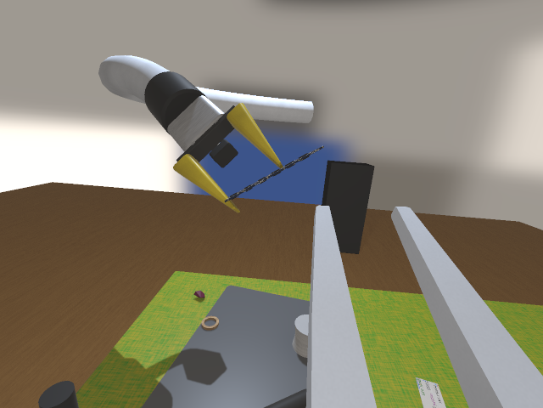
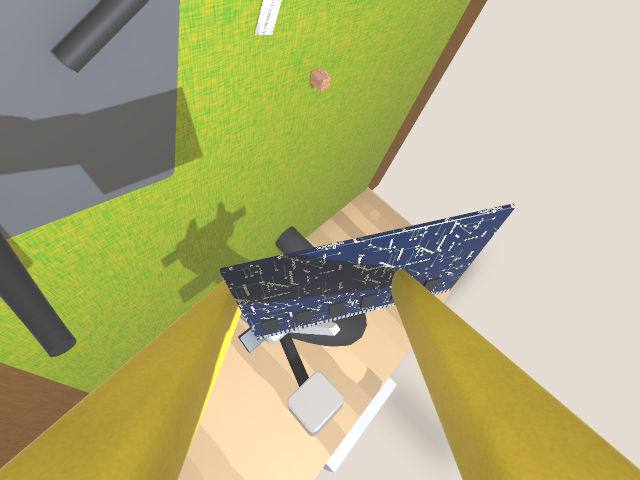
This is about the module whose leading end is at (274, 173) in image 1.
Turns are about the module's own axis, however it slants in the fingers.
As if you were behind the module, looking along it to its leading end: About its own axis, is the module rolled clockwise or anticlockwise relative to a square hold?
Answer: Anticlockwise
